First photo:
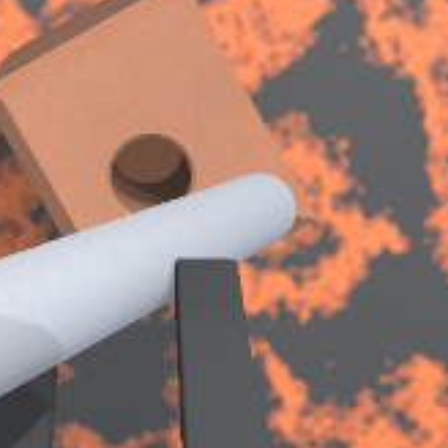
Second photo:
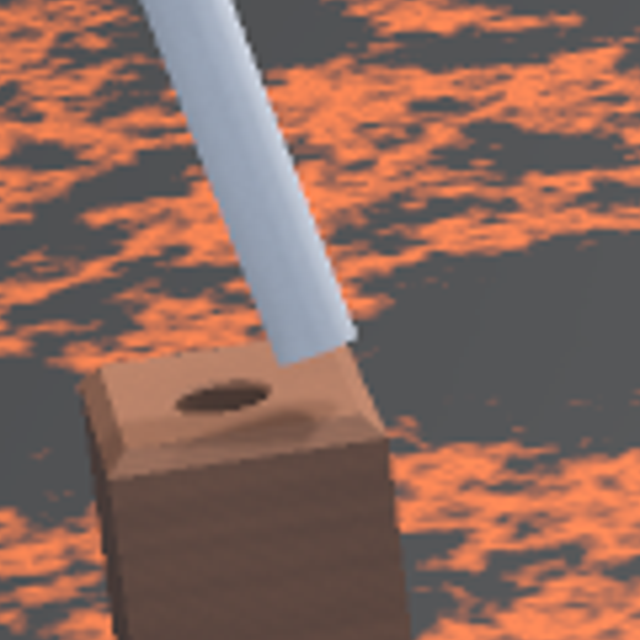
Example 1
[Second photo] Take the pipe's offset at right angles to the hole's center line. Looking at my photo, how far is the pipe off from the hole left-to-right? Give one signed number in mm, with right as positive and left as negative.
+8.5 mm
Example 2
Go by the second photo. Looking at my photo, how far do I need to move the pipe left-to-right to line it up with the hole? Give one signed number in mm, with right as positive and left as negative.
-8.5 mm
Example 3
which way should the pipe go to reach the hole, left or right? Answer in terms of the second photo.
left
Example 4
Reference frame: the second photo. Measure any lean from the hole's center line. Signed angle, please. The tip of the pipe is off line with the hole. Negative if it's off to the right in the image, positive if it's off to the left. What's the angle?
-13°
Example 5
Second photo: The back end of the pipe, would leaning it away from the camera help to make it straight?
No
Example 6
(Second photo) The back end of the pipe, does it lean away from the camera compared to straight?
Yes
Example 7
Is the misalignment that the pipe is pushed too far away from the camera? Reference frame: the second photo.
No
